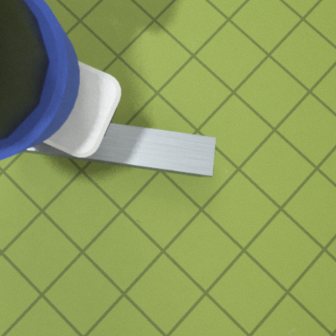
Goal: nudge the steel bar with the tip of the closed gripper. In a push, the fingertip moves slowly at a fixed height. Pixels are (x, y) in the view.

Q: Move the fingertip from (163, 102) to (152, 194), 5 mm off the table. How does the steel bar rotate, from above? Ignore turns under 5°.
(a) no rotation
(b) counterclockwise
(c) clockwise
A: c

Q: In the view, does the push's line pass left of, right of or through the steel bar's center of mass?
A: Right of it

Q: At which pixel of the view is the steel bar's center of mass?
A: (111, 144)

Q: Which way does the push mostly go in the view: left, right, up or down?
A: down
